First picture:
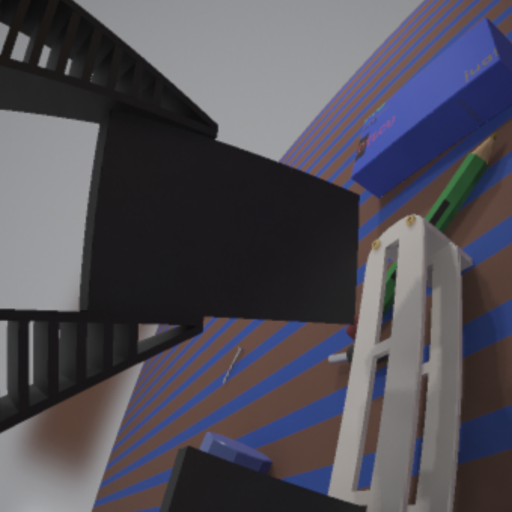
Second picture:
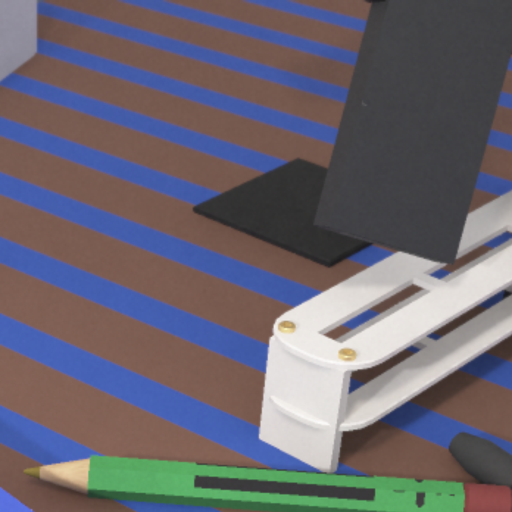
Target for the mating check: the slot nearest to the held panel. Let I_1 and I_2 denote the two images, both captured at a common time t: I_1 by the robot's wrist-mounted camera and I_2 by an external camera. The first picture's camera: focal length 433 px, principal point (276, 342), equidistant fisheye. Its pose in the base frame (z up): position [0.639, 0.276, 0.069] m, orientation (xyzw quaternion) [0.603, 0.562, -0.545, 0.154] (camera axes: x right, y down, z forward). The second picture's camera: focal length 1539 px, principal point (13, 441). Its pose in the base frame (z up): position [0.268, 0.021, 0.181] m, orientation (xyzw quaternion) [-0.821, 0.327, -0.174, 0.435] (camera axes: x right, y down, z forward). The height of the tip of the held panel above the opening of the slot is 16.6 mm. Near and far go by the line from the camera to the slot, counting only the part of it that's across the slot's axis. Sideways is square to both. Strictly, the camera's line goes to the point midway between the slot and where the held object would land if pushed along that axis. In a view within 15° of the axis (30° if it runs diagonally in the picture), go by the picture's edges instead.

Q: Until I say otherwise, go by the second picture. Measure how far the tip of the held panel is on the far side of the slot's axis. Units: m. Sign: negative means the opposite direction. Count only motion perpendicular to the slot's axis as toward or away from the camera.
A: +0.0006
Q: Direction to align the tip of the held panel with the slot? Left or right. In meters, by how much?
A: 0.0009 m right
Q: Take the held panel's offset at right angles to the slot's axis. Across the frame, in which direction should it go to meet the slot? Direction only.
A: right
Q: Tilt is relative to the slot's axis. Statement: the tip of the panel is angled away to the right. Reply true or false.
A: false
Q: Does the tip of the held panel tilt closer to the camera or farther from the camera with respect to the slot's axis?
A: closer
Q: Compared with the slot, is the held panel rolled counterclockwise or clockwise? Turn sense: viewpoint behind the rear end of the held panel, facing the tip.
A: clockwise
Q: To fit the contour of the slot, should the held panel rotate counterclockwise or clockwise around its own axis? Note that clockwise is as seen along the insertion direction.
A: counterclockwise
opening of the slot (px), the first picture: (388, 287)
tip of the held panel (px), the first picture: (349, 259)
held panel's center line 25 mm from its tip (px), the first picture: (288, 244)
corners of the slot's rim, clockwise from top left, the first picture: (385, 247), (399, 237), (390, 337), (374, 345)
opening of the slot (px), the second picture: (379, 309)
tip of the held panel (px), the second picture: (384, 245)
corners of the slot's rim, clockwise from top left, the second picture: (316, 332), (414, 277), (438, 287), (341, 343)
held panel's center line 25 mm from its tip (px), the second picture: (412, 140)
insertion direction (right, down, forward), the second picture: [0.00, 0.83, 0.56]
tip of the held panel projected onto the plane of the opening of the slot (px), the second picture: (375, 307)
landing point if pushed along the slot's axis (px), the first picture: (390, 286)
